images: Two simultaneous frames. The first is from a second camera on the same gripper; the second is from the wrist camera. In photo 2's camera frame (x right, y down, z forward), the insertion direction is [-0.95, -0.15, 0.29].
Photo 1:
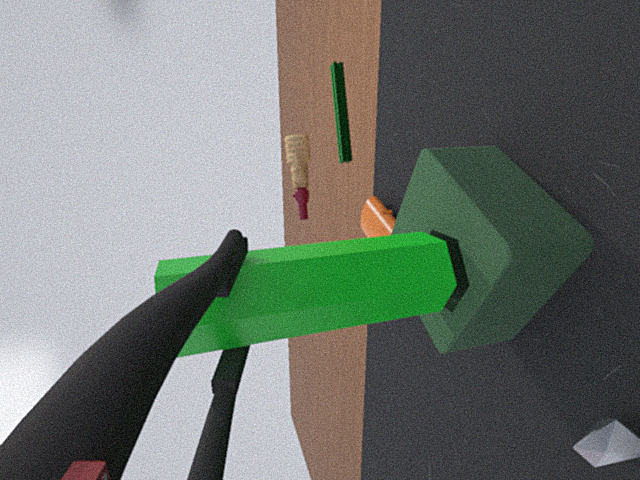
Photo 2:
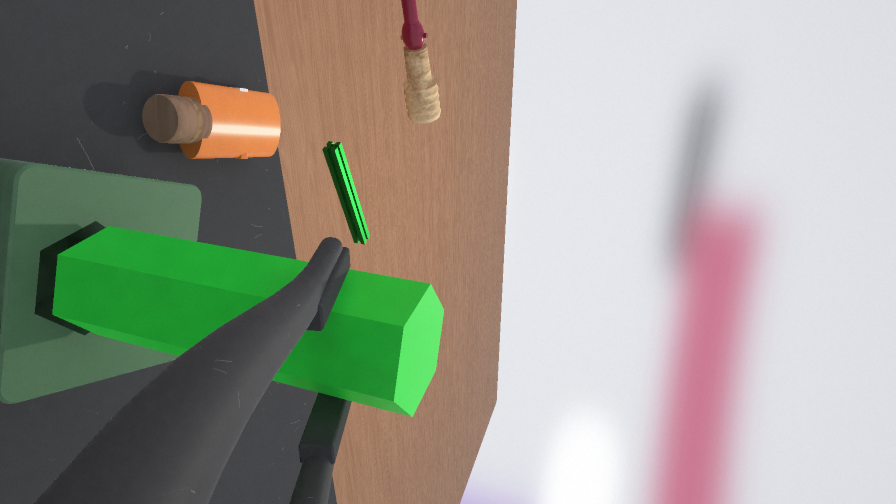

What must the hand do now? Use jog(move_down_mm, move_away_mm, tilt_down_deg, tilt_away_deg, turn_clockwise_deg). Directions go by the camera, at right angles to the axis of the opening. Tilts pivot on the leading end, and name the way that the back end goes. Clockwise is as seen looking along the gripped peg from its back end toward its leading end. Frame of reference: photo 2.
jog(0.2, -0.6, 0, 0, 0)
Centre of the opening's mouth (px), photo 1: (441, 269)
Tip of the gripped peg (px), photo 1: (431, 270)
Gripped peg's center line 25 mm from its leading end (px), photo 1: (380, 277)
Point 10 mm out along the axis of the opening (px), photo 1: (422, 272)
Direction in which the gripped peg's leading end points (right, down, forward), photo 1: [0.96, -0.10, 0.28]
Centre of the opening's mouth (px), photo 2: (90, 278)
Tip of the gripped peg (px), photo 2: (103, 280)
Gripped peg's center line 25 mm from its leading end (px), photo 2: (163, 294)
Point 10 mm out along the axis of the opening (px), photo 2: (113, 283)
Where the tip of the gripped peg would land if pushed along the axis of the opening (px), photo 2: (92, 278)
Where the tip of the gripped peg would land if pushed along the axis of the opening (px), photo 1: (441, 268)
